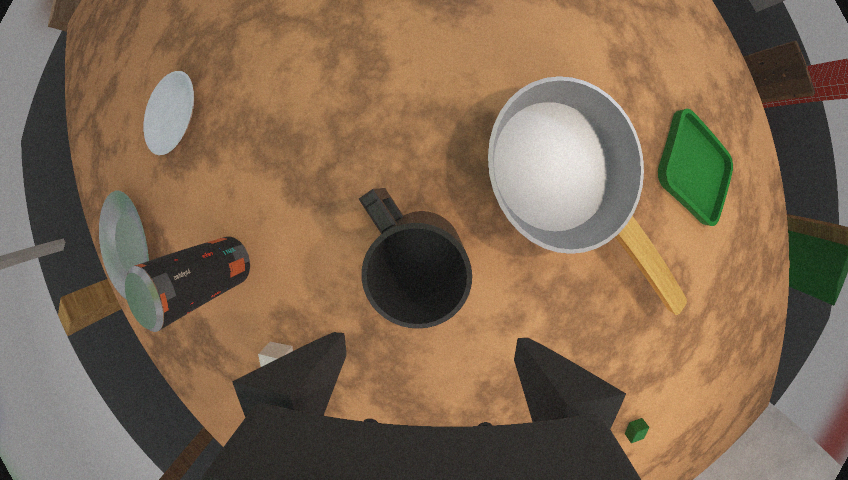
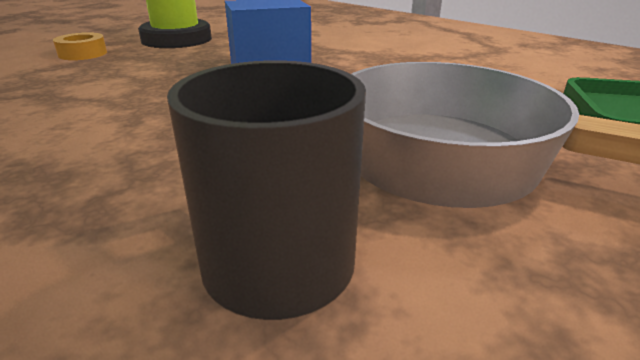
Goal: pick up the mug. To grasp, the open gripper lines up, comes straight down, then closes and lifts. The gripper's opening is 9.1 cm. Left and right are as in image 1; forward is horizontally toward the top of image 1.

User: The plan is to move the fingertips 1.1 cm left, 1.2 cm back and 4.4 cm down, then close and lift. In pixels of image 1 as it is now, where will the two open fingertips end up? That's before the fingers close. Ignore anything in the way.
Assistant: (350, 326) and (482, 331)

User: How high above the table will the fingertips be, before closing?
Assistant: 8.2 cm

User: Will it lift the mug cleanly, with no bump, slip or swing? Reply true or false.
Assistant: false
